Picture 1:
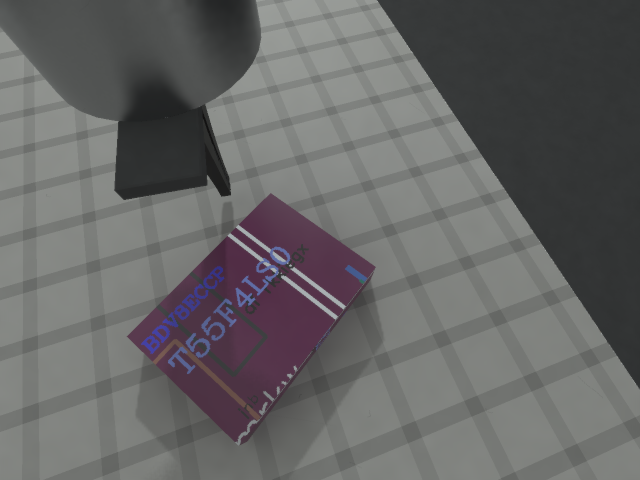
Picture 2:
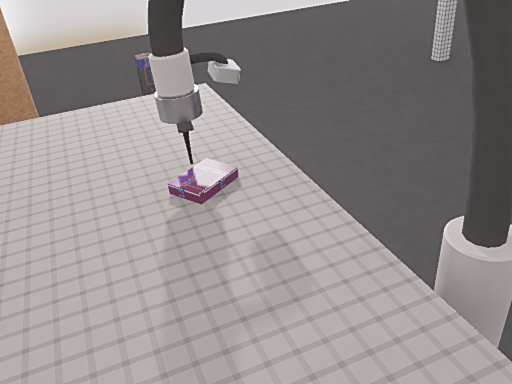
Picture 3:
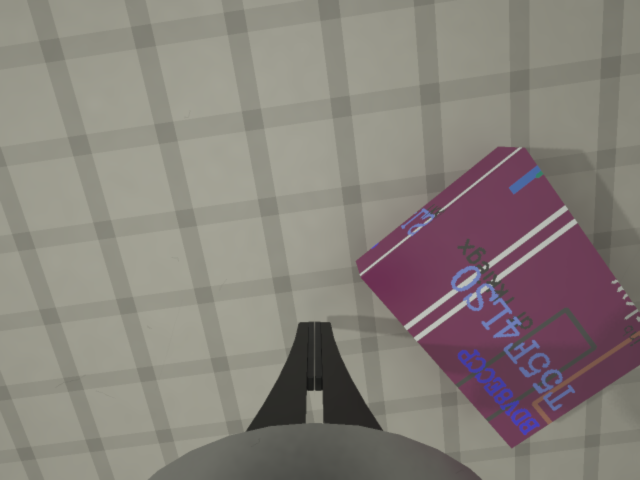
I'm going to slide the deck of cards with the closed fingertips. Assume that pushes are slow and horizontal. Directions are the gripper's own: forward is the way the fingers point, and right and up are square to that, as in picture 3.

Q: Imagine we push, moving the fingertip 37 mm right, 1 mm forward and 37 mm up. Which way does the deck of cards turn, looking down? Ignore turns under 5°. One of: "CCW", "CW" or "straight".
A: CW
